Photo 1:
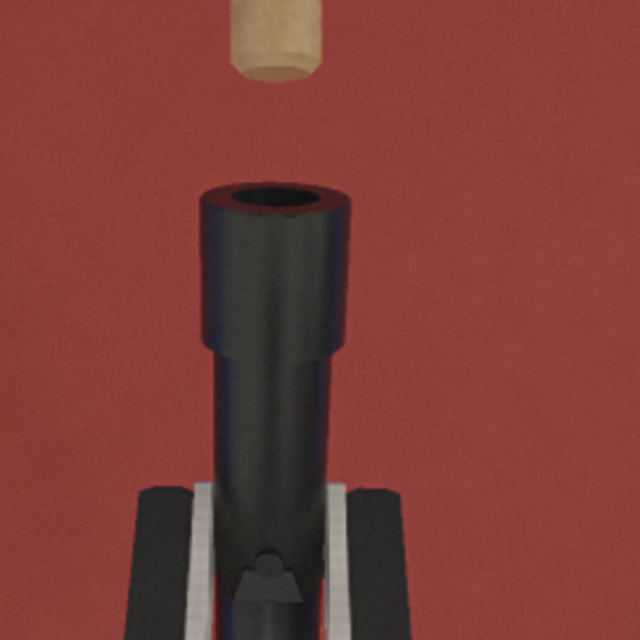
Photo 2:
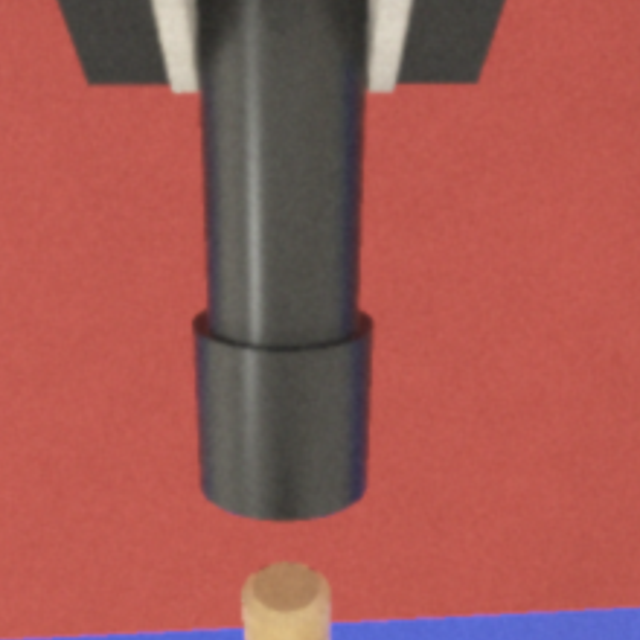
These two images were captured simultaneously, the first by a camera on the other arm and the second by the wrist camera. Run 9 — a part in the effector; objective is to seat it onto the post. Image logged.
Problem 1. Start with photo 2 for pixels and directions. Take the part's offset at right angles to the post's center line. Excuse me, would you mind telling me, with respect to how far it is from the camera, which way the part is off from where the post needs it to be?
Too far from the camera

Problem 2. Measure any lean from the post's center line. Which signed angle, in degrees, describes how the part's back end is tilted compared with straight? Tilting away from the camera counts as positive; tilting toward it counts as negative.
+18°

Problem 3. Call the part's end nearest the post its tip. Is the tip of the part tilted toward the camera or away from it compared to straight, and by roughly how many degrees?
Toward the camera, 18°

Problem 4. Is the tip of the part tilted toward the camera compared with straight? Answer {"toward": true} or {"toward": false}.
{"toward": true}
